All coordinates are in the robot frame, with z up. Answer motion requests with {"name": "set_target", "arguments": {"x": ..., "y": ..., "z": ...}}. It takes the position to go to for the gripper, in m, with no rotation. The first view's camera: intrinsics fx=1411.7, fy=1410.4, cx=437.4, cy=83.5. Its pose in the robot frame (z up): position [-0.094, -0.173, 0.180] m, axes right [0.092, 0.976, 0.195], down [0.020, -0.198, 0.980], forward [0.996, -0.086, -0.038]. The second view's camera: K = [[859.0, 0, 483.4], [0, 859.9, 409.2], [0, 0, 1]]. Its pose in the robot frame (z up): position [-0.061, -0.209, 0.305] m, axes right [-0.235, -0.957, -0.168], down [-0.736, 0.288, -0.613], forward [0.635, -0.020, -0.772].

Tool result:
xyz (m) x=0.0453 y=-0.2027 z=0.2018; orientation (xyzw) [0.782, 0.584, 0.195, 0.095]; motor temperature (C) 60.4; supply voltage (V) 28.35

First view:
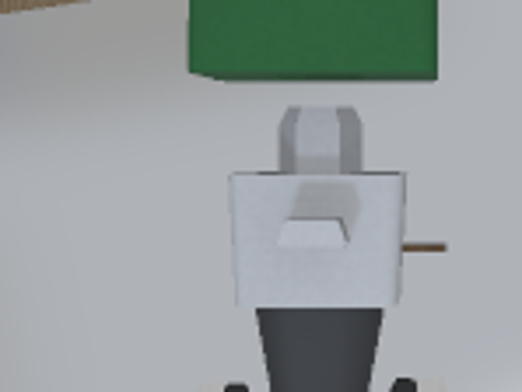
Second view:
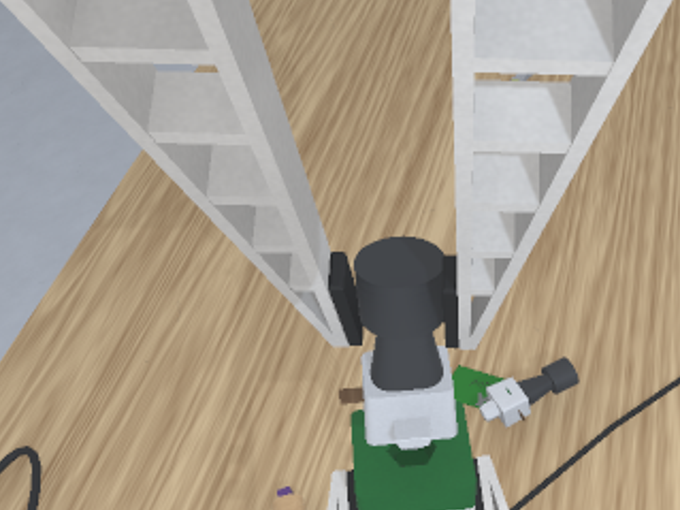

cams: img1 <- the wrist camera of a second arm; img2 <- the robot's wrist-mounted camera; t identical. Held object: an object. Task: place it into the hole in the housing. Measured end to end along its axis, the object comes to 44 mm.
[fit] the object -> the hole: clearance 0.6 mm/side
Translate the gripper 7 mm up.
{"name": "set_target", "arguments": {"x": 0.0453, "y": -0.2027, "z": 0.2088}}
